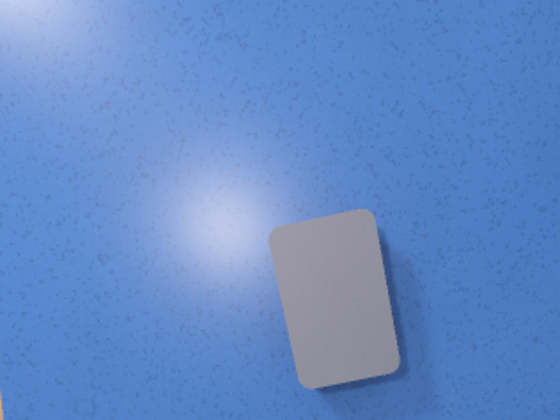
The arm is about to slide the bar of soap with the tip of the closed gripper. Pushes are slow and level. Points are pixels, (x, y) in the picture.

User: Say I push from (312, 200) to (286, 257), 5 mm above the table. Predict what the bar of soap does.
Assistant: It slides, and turns counterclockwise by about 20° (seen from above).
